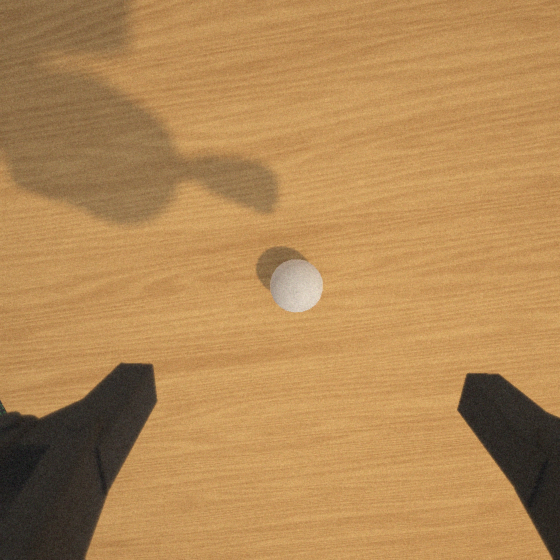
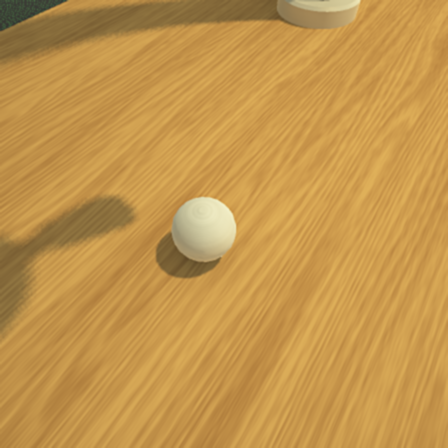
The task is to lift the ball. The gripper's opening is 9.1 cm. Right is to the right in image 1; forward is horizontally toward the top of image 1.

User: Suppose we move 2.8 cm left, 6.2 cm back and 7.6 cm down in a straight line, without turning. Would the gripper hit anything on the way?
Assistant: No
